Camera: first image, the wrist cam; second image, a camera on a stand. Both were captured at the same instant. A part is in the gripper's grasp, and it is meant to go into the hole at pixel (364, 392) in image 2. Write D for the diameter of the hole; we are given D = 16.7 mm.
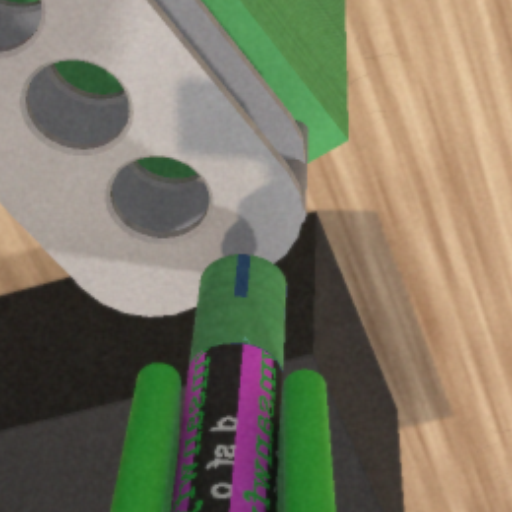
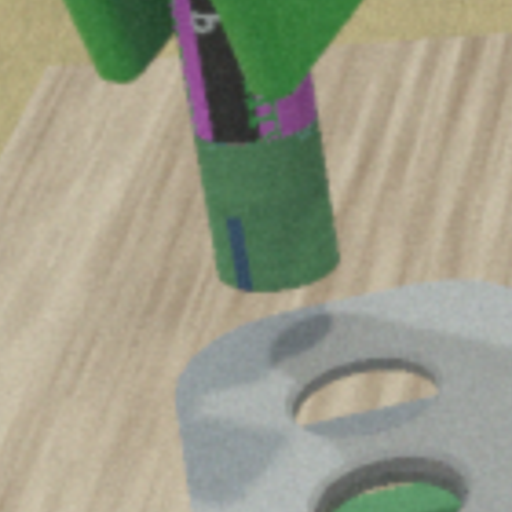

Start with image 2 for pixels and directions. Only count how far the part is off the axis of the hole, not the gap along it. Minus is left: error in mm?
-6.3 mm

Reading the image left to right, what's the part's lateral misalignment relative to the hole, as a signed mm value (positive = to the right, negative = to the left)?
-6.3 mm

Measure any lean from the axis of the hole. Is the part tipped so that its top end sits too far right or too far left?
right

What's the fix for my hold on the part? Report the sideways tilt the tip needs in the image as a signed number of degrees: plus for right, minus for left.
4°

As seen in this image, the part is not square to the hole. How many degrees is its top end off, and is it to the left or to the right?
4 degrees, to the right

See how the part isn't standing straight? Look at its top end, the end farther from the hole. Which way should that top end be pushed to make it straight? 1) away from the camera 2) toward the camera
2

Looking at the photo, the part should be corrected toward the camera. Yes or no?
Yes

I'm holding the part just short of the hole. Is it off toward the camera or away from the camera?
It's off away from the camera.
